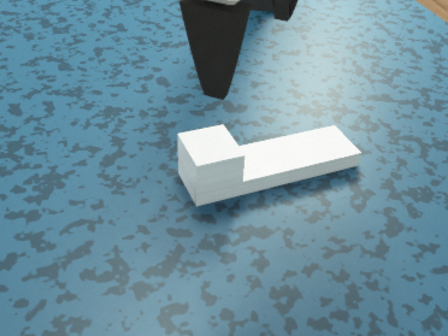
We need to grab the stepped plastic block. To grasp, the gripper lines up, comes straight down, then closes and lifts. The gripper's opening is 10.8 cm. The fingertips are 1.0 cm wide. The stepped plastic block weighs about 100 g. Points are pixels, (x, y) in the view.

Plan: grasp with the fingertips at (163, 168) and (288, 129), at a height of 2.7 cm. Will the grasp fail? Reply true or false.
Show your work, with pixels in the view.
Way in: clear.
The fingers overlap it by 1.0 cm from their tips.
Width at the pads: 3.7 cm
Once gripped, the pads press on it about 5° from head-on.
Weight: about 100 g
Center of mass: (252, 161), 3.4 cm horizontally from the middle of where it's gripped
The pads can hold that.
Answer: false
